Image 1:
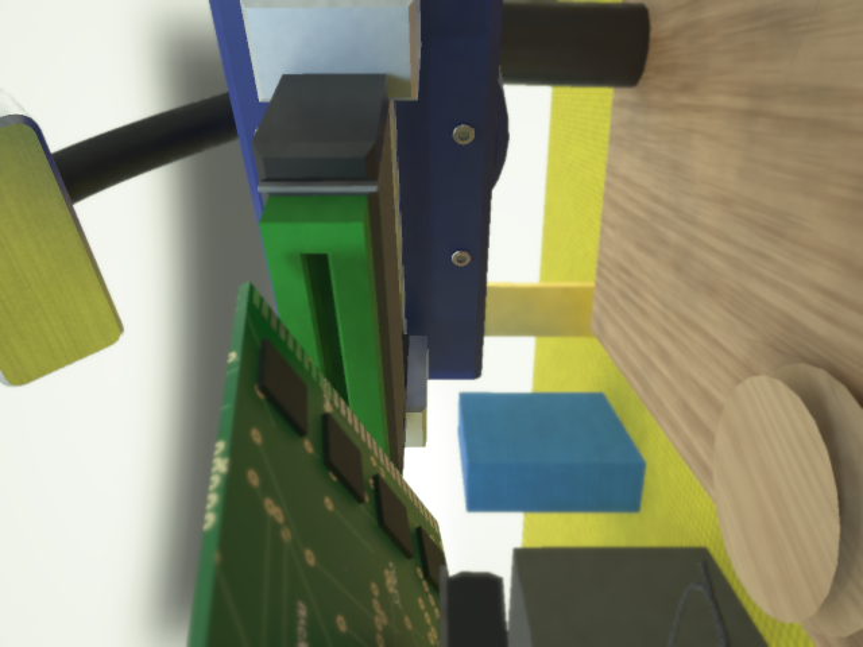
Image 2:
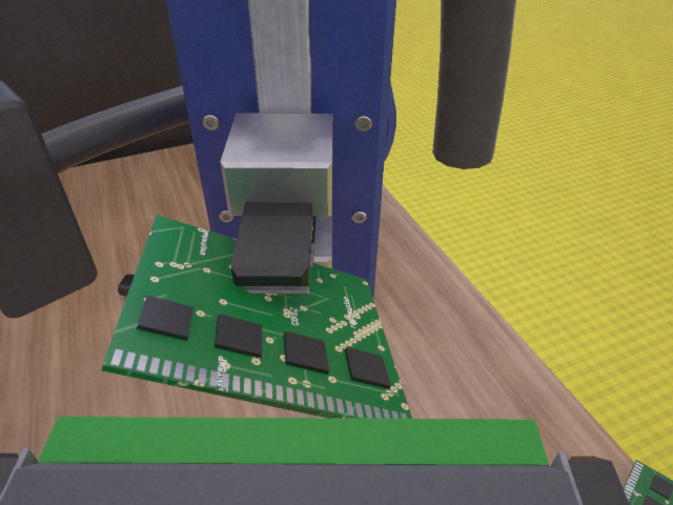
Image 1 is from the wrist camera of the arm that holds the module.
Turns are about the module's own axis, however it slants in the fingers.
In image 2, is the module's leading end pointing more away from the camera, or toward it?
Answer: Toward
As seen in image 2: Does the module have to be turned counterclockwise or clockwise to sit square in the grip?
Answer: Counterclockwise
